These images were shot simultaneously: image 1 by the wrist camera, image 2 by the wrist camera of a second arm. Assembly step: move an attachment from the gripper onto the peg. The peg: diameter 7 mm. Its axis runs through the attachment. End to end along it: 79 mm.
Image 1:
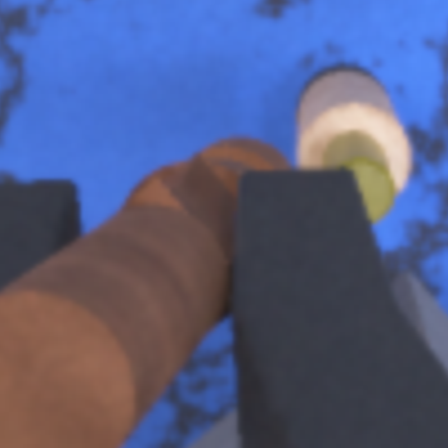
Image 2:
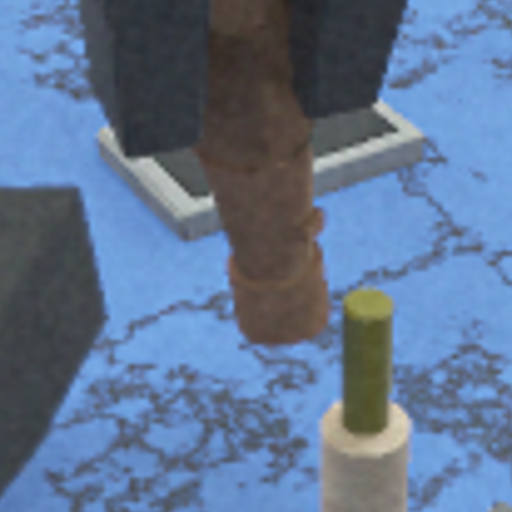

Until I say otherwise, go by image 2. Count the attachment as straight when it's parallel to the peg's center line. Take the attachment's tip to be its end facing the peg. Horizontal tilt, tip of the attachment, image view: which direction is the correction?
Left
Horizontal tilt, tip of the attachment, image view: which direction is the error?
Right
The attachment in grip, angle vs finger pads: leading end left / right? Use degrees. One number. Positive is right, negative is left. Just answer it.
6
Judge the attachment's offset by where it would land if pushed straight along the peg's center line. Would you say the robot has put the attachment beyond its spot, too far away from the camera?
No
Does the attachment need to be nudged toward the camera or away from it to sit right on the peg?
Away from it
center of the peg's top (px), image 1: (360, 193)
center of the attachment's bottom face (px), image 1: (241, 197)
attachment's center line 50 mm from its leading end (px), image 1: (141, 291)
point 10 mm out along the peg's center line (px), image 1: (363, 210)
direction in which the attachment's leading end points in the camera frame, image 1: [0.20, -0.18, 0.96]
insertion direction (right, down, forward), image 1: [0.09, -0.21, 0.97]
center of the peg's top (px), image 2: (367, 301)
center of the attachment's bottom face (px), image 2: (284, 318)
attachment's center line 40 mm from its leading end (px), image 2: (239, 49)
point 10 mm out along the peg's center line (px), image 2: (368, 240)
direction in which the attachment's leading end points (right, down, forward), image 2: [0.06, 0.79, 0.61]
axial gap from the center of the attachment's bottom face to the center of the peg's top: 0.8 mm
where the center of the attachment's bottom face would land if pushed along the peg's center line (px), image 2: (284, 323)
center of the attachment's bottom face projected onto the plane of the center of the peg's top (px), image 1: (241, 196)
